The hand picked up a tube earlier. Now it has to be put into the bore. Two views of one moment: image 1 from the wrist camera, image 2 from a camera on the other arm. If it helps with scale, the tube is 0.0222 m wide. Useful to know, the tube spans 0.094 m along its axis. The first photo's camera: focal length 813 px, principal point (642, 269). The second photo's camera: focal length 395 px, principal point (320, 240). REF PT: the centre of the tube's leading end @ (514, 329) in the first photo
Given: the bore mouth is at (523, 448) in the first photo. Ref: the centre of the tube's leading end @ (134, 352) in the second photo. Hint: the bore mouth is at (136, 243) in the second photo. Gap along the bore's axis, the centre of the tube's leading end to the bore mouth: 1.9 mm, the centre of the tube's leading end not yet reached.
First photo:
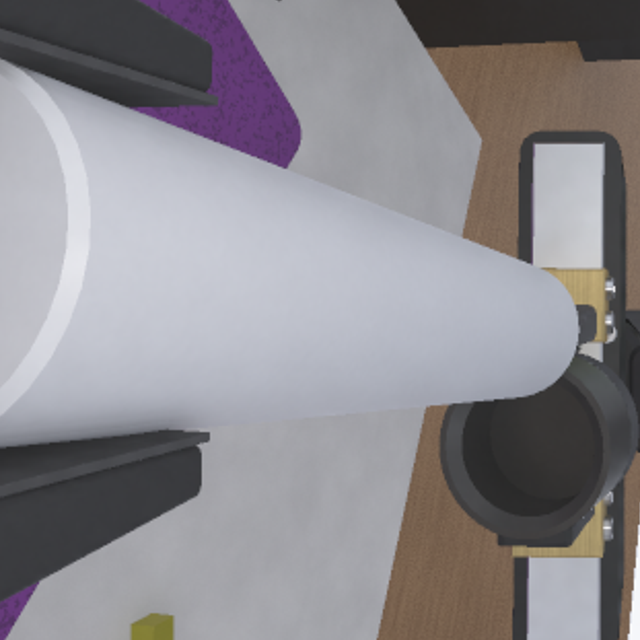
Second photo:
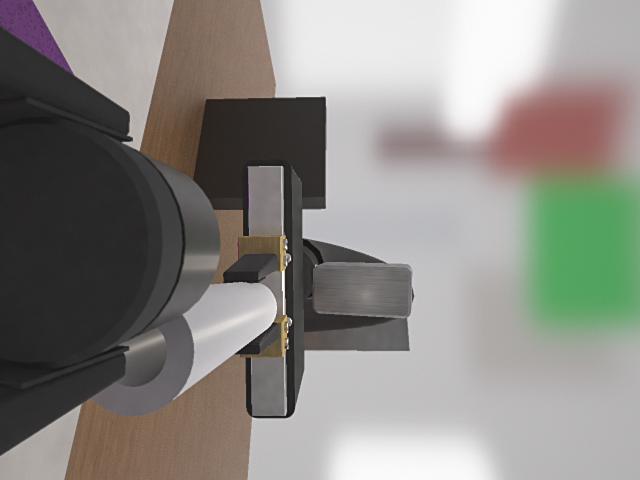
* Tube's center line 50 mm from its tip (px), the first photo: (351, 307)
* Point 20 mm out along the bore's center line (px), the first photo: (475, 471)
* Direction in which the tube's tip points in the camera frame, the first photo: [0.19, 0.12, 0.97]
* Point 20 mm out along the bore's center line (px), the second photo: (181, 244)
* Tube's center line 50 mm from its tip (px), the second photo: (218, 320)
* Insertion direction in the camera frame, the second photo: [-0.05, -0.01, -1.00]
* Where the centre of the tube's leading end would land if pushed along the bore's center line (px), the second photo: (128, 355)
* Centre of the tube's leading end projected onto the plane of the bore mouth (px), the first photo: (518, 329)

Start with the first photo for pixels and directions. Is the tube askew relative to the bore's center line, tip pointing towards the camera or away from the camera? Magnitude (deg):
Away, 1°

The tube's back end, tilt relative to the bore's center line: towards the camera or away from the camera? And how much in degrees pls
Towards, 1°

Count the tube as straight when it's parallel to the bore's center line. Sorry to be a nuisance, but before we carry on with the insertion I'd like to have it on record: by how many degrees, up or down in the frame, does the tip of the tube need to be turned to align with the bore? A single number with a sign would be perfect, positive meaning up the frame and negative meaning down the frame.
+4°

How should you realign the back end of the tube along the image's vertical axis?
Tilt it down
